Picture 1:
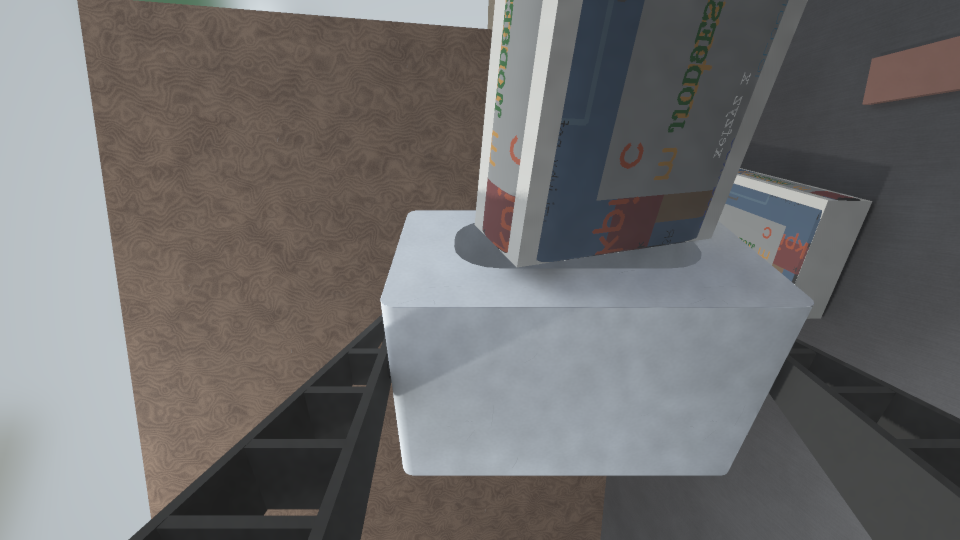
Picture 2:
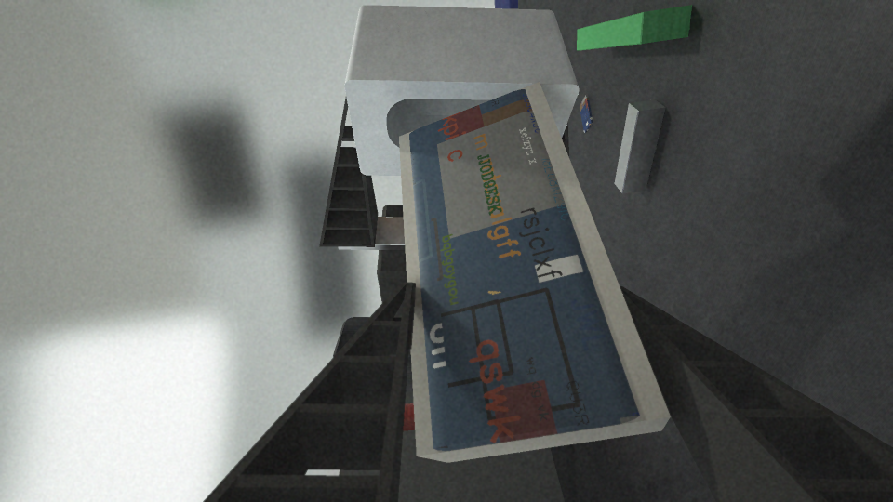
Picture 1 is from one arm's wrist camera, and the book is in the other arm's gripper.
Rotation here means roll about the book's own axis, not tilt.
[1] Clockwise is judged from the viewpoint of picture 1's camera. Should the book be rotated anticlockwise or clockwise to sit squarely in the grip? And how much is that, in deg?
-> 23 degrees clockwise

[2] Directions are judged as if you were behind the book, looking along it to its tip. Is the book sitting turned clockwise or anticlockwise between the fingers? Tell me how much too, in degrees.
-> 23 degrees anticlockwise
